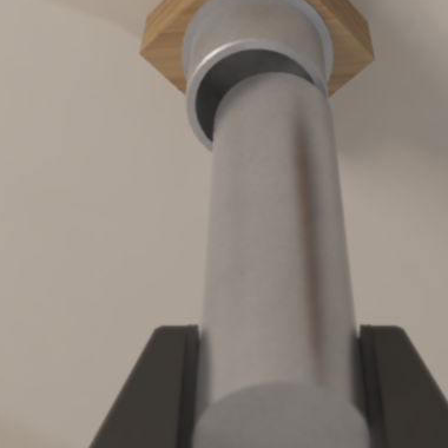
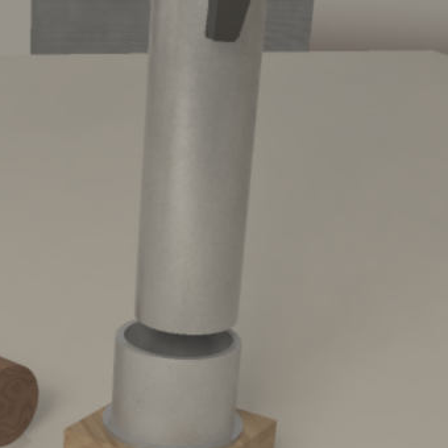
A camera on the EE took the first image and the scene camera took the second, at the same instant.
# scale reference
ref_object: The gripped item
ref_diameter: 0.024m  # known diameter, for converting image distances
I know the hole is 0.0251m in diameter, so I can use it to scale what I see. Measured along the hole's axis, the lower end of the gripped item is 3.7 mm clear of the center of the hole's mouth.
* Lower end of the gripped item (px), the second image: (185, 315)
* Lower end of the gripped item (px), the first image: (274, 127)
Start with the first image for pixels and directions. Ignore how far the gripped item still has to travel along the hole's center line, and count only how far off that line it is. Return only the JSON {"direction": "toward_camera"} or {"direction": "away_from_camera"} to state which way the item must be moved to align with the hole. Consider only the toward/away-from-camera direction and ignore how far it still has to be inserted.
{"direction": "toward_camera"}
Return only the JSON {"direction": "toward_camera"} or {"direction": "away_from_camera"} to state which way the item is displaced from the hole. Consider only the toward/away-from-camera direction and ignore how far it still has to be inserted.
{"direction": "away_from_camera"}
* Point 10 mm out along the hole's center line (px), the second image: (181, 295)
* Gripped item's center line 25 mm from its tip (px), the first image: (275, 197)
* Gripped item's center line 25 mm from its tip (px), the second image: (193, 210)
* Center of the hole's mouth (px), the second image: (178, 336)
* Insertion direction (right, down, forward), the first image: [0.00, -0.67, 0.75]
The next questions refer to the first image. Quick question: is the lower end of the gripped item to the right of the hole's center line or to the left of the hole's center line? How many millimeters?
3.3 mm right
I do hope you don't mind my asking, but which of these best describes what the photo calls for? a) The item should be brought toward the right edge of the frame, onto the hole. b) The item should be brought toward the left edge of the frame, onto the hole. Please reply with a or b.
b
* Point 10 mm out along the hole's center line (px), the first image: (257, 132)
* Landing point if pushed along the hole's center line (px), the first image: (273, 117)
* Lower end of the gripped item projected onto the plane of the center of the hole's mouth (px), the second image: (184, 330)
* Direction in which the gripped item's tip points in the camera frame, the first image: [0.00, -0.67, 0.75]
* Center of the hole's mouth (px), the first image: (257, 107)
